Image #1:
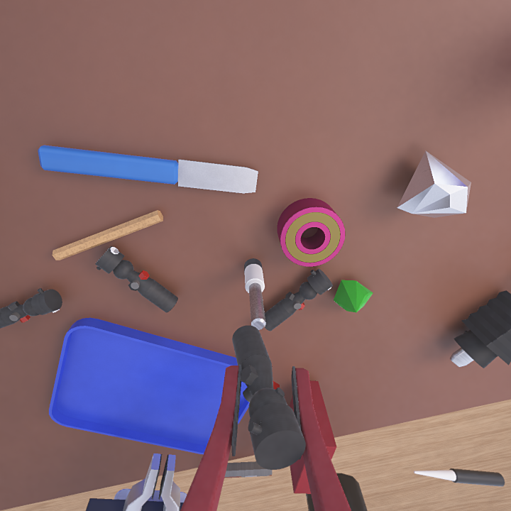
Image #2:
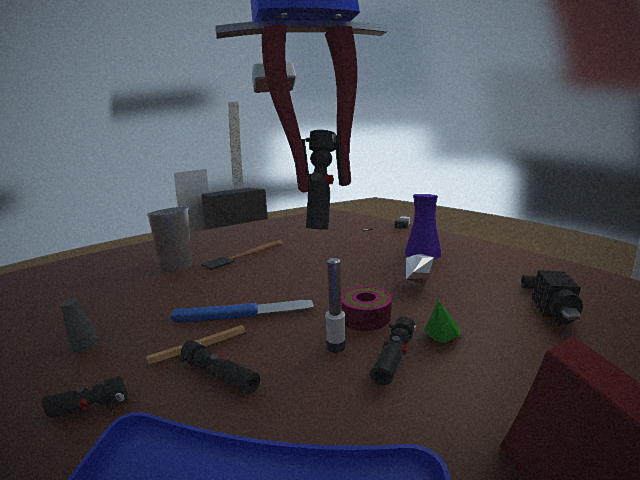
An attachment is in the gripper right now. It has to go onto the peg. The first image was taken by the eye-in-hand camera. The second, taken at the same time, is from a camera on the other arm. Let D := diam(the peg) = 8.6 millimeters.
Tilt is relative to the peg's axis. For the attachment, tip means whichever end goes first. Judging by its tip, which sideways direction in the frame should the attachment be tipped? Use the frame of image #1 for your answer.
Right
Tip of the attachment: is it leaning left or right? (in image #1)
Left.
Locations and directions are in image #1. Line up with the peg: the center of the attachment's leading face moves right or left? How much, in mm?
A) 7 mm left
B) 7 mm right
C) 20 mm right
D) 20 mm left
B
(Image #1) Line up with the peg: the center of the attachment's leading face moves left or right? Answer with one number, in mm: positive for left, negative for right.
-7
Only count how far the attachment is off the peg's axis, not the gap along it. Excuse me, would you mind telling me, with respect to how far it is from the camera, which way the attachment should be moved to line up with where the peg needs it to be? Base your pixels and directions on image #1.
Farther from the camera
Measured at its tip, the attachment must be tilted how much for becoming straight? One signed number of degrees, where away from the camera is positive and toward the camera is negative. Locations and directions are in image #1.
-7°
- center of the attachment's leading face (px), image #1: (246, 337)
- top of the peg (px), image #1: (258, 325)
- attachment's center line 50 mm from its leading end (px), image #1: (270, 417)
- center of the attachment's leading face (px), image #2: (317, 228)
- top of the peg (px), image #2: (333, 259)
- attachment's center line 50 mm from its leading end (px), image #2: (321, 152)
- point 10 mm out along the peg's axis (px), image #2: (333, 244)
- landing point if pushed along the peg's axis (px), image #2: (318, 257)
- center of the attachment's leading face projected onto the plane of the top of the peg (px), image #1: (245, 313)
